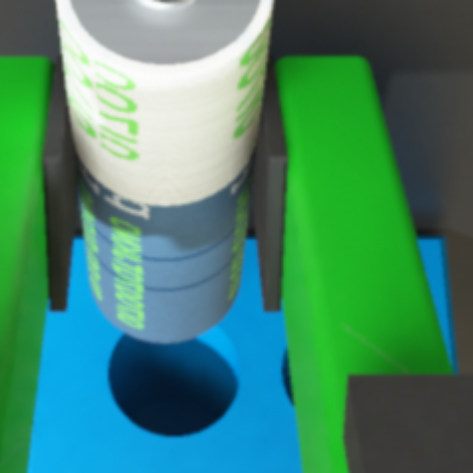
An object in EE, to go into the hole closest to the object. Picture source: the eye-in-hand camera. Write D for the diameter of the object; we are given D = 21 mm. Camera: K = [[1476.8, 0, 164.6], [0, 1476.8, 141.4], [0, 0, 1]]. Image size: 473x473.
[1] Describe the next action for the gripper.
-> Shift the object 0.0014 m to the right. Then slide it straight in.
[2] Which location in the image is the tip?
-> (165,272)
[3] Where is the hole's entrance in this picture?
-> (174,372)
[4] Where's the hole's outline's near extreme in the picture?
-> (173,437)
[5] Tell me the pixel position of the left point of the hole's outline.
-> (107,372)
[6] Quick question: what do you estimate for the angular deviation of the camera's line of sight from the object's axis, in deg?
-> 23.4
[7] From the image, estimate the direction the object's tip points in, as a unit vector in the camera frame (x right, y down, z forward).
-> [0.00, 0.48, 0.88]
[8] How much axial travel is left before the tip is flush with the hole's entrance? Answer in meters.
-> 0.0408 m
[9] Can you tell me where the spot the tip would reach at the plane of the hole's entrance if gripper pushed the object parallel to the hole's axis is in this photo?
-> (165,372)
